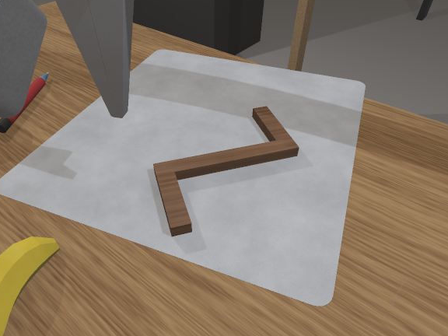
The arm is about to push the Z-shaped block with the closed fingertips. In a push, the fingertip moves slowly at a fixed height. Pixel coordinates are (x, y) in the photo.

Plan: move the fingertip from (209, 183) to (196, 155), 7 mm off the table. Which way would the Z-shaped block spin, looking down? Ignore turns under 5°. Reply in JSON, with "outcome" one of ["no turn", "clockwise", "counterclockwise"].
{"outcome": "clockwise"}
